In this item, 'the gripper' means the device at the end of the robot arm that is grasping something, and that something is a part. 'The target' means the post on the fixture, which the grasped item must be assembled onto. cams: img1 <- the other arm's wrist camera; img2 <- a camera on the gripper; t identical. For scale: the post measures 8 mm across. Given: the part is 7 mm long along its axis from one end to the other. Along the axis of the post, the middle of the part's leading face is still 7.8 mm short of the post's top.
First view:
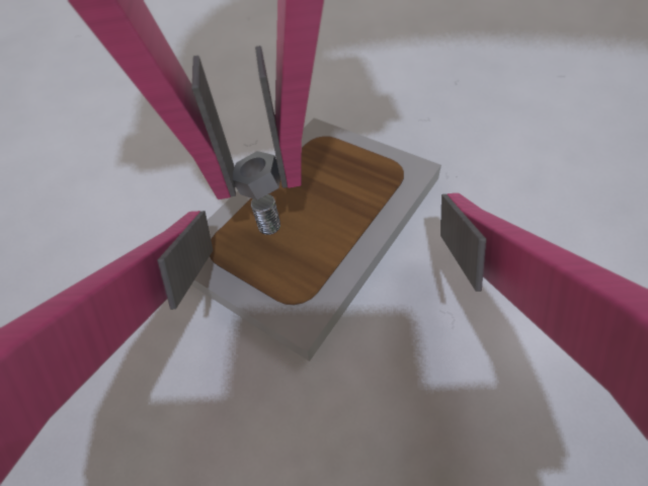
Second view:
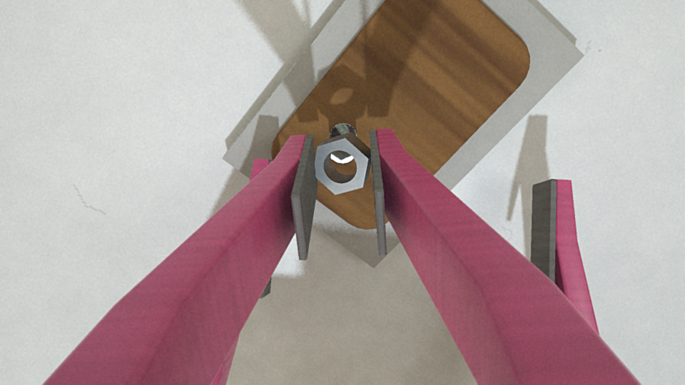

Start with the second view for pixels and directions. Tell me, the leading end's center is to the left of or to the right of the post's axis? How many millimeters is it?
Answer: 1.2 mm right
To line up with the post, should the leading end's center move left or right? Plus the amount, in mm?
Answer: 1.2 mm left
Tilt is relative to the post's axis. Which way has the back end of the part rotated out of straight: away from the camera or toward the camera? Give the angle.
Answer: Toward the camera, 3°
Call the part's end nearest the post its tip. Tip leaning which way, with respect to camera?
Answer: Away from the camera.
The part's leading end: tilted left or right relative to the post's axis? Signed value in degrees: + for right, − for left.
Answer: 13
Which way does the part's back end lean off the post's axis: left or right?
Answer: left
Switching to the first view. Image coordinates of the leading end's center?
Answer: (261, 183)
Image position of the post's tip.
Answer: (262, 201)
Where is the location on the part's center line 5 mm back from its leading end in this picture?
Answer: (255, 171)
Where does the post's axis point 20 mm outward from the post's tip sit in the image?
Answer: (249, 154)
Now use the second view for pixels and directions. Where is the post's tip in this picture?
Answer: (342, 150)
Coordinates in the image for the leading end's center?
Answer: (346, 159)
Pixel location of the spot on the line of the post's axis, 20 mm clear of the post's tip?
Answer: (341, 178)
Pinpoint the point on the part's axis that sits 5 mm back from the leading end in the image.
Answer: (341, 164)
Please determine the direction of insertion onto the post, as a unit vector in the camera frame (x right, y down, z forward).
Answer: [0.02, -0.39, 0.92]
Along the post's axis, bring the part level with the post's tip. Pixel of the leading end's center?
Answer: (347, 148)
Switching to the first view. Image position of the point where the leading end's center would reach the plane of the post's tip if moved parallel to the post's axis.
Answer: (266, 200)
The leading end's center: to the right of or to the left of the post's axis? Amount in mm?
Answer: 1.2 mm right
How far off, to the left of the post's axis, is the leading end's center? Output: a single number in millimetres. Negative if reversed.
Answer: -1.2
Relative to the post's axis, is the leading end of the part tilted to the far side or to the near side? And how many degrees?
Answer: 6° to the near side
